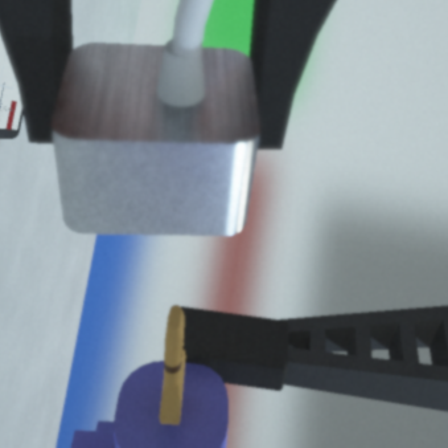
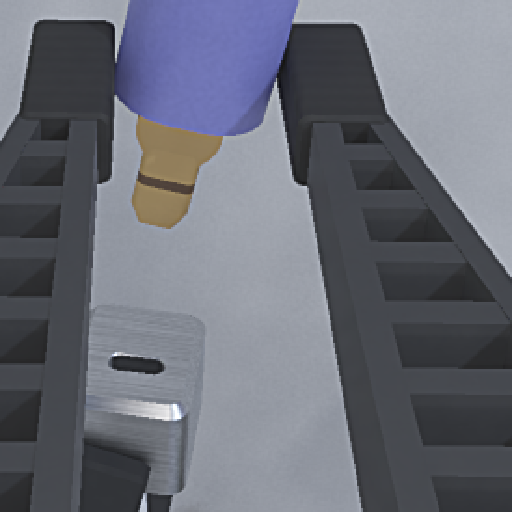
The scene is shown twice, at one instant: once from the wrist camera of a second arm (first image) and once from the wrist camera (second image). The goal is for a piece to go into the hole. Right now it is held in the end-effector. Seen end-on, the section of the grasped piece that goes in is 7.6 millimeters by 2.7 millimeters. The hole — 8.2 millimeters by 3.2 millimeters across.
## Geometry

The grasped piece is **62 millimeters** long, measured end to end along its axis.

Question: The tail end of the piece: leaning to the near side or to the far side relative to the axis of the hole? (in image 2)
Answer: Near side
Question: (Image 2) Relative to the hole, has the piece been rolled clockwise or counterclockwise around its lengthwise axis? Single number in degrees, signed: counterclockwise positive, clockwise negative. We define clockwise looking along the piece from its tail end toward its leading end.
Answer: 4
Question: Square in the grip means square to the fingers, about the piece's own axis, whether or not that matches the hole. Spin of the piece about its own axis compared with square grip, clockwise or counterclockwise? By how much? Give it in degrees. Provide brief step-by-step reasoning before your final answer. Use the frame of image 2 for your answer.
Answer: Across its leading end, its midline runs from (137,218) to (173,226)
Square in the fingers, that would run from (137,219) to (173,224)
So it's rolled about 6° clockwise
Answer: Clockwise, 6°
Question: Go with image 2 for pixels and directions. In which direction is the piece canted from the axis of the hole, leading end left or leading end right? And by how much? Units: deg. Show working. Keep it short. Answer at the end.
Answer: Leading end at (155,222)
30 mm back along its center line: (204,31)
If it were straight, that would be at (160,21)
The difference has a component of 43.9 px right
At about 8.22 px/mm, that's 43.9 / 8.22 = 5.3 mm
Its tail end leans asin(5.3 / 30) = 10° that way, so its leading end points left
Answer: Left, 10°
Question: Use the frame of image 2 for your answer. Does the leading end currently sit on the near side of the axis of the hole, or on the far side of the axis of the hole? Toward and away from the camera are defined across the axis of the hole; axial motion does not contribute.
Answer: Near side
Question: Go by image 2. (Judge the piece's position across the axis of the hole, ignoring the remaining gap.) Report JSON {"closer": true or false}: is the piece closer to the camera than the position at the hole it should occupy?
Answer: {"closer": true}
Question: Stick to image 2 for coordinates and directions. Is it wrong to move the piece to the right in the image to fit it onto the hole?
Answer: Yes
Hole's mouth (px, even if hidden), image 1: (176,189)
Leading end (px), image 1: (174,317)
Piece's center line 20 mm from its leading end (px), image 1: (172,402)
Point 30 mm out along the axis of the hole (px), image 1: (170,319)
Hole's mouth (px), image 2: (136,363)
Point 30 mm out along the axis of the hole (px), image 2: (139,190)
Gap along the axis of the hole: 25.7 mm
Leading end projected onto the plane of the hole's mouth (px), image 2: (151,368)
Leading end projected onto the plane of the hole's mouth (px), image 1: (181,202)
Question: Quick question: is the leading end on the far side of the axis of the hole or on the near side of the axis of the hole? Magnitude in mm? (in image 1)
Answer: Near side, 2.3 mm
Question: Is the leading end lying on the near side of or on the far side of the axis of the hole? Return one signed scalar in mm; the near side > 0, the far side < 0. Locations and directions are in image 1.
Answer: 2.3
